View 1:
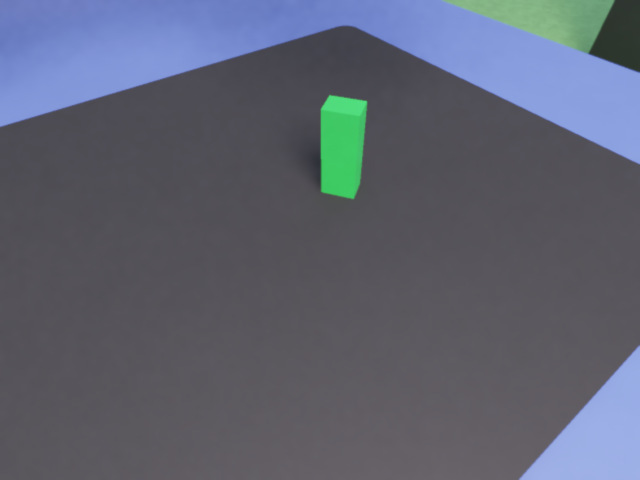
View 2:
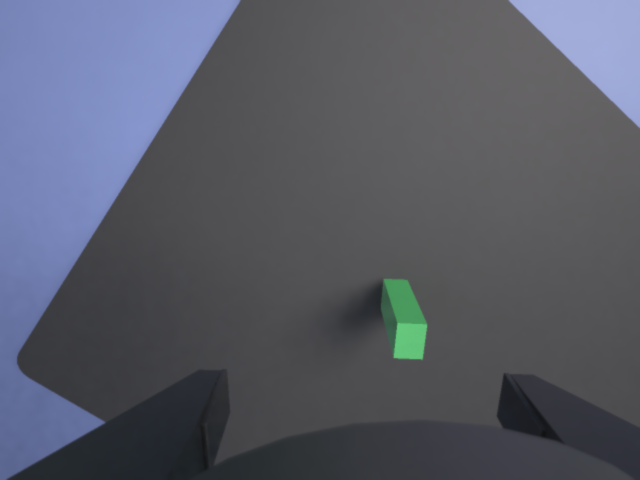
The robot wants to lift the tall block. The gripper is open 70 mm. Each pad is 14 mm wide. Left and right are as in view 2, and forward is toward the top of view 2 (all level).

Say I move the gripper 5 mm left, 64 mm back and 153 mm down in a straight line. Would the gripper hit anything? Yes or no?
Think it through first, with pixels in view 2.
Path of the gripper's tip: [363, 392] to [333, 319]
Height above the table: 172 mm to 19 mm
After 123 mm, a finger hits the tall block at [400, 340].
Answer: Yes
